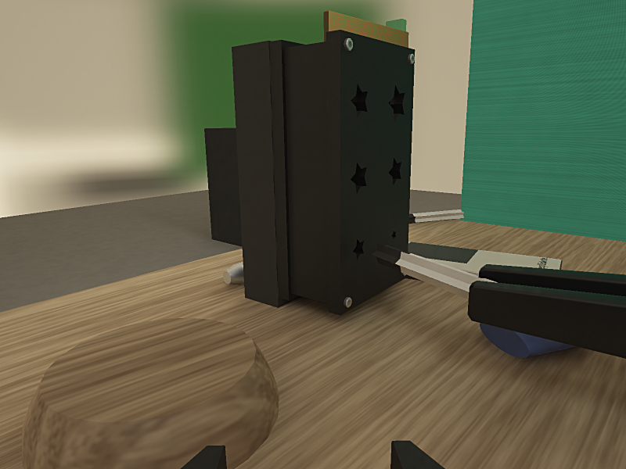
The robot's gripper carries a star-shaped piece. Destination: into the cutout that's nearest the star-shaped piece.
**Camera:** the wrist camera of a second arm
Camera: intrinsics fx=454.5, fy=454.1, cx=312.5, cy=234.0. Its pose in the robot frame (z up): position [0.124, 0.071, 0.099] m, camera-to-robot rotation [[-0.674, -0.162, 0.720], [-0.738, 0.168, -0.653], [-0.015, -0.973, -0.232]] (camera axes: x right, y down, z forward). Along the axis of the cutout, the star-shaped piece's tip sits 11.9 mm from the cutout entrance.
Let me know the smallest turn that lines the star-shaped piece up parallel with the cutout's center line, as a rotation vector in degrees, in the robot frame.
[0, 0, 23]
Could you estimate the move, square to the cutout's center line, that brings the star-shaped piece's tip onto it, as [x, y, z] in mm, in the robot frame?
[-0.2, 1.1, 0.3]
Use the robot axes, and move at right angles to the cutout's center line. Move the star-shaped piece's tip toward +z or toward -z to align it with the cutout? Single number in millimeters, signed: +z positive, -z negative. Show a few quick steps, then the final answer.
Move toward the bottom of the picture ≈ 0.0 mm, along [-0.05, 0.30, -0.95]
Move away from the viewer ≈ -1.2 mm, along [0.16, -0.94, -0.31]
z: 0.0 × -0.95 + -1.2 × -0.31 = 0.4 mm
=> 0.4
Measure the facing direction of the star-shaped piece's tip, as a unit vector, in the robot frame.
[0.97, -0.23, 0.00]
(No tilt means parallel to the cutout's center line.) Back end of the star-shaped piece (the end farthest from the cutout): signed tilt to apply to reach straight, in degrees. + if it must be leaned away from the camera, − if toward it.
22°
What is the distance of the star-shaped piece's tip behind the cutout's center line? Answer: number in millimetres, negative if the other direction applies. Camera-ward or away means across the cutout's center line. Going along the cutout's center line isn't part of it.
1.2
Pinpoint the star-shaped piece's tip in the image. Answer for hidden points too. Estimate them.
[380, 252]
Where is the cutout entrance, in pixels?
[358, 248]
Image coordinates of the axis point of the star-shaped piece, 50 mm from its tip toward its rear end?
[456, 280]
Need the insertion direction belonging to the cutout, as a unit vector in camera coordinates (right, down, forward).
[-0.79, -0.13, 0.60]
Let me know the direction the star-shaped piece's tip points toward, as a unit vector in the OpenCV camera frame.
[-0.49, -0.19, 0.85]
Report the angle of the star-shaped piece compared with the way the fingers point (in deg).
31°
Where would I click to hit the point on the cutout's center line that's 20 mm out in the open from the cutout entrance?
[393, 255]
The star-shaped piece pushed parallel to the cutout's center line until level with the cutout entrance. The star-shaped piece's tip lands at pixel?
[360, 249]
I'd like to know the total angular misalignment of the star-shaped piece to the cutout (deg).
23°
